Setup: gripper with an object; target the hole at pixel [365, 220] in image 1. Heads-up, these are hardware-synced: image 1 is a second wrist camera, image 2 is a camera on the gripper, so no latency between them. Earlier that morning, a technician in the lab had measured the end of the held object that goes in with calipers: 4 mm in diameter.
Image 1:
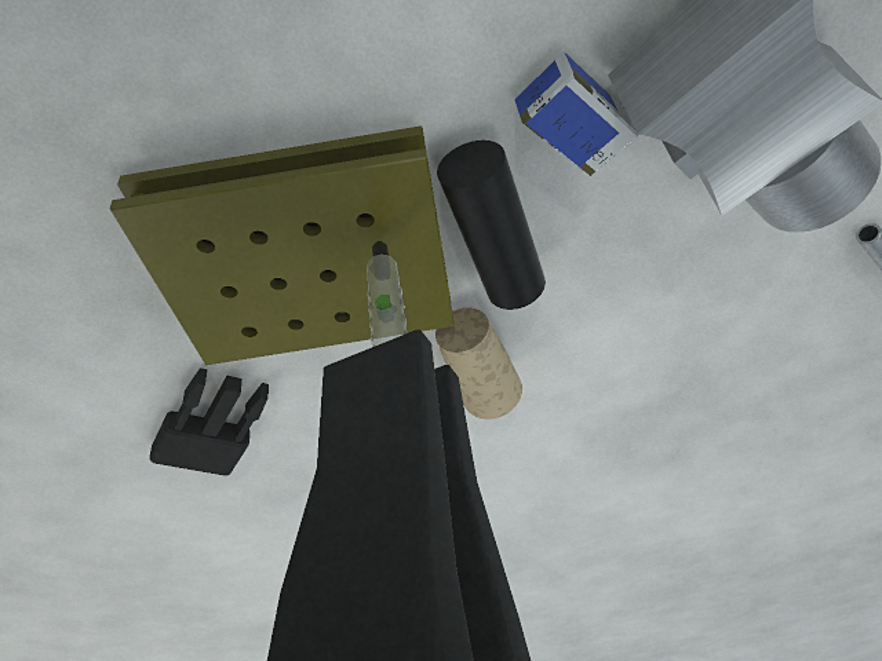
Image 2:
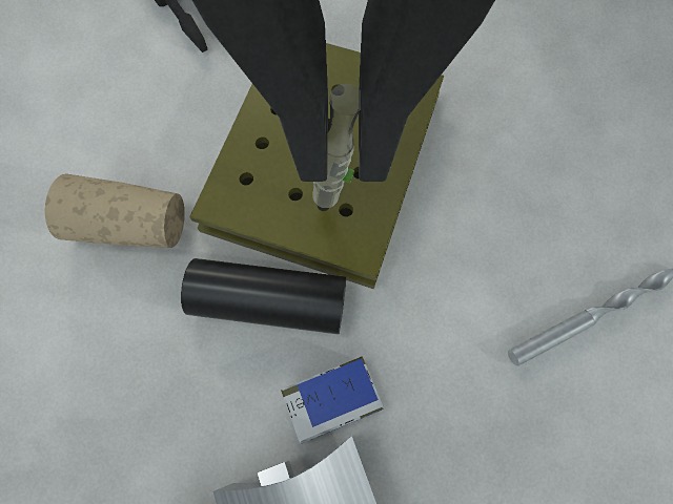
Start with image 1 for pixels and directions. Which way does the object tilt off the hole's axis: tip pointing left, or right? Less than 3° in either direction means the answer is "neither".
neither
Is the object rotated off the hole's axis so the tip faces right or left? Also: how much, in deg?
Left, 1°
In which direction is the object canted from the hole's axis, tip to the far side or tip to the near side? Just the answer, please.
Far side
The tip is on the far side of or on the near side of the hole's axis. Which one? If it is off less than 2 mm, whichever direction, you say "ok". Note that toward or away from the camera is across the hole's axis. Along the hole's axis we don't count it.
Far side
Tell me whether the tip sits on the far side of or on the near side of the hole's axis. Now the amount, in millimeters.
Far side, 6 mm
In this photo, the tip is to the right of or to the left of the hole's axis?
Right
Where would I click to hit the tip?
[379, 244]
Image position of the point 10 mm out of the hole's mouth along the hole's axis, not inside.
[366, 246]
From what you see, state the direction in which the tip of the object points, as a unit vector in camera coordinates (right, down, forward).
[-0.13, -0.65, 0.75]
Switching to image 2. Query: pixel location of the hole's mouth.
[346, 210]
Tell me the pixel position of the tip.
[323, 206]
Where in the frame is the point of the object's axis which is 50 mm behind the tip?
[339, 132]
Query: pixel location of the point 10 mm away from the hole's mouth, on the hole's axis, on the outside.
[346, 196]
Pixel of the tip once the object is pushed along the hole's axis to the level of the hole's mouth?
[323, 209]
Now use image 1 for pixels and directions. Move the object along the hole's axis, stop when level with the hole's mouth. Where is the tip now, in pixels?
[379, 238]
